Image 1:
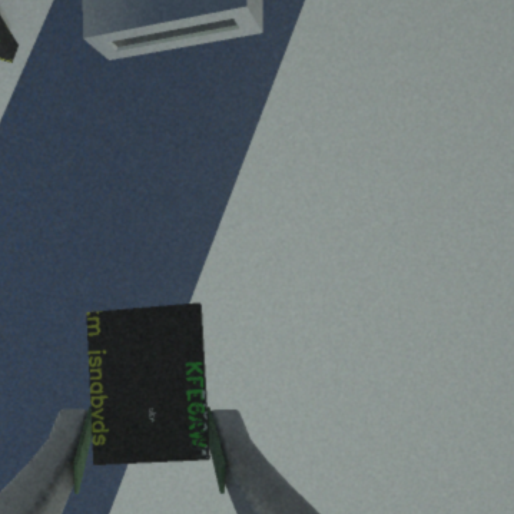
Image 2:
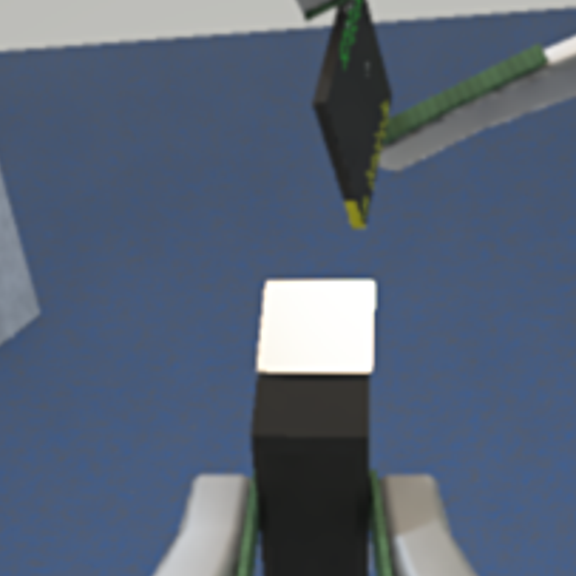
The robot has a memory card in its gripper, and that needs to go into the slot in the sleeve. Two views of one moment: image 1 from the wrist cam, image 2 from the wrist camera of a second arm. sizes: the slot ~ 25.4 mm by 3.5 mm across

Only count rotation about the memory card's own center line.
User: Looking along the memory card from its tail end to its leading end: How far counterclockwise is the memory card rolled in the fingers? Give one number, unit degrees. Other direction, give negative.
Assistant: 10.7
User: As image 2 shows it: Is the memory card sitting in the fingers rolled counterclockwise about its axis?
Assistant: no
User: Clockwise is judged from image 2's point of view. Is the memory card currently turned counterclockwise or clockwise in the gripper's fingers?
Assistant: clockwise
